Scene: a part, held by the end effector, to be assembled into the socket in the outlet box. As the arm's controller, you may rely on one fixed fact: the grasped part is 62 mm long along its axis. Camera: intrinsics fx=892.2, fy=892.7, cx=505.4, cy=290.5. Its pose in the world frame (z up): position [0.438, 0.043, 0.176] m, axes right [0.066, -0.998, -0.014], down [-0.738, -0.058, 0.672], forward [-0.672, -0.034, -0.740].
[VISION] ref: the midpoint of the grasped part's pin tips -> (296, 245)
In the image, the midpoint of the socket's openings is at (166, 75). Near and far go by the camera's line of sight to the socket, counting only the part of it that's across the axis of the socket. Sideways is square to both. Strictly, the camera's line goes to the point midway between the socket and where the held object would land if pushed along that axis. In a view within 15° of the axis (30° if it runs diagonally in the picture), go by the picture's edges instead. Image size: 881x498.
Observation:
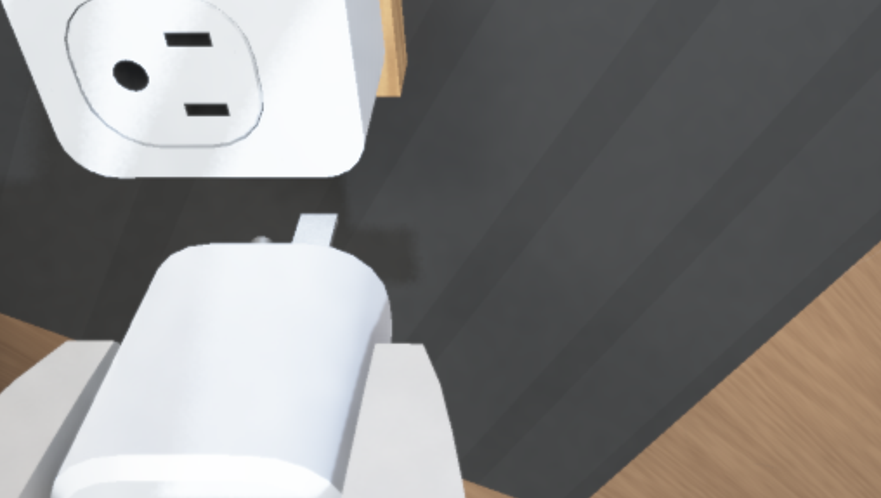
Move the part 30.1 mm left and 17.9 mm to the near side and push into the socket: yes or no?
No. Tilt the part's back end 2° to the far side, pivoting on its tip. Then make that move, and guide it straight in.
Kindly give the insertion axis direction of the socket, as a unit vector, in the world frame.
[0.00, 0.00, -1.00]
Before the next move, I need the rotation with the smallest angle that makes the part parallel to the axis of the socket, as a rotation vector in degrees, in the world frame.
[0, -2, 0]
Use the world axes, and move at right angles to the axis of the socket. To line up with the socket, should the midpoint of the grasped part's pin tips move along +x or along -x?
+x
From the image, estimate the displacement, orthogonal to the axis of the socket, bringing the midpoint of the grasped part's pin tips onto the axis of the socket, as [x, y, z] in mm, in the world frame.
[29.0, 19.6, 0.0]
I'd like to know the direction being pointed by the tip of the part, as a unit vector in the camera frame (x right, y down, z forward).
[0.01, -0.64, 0.76]
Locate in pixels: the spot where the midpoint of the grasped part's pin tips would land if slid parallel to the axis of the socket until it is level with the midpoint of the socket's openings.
(303, 223)
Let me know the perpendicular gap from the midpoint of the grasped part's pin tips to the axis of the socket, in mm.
35.0
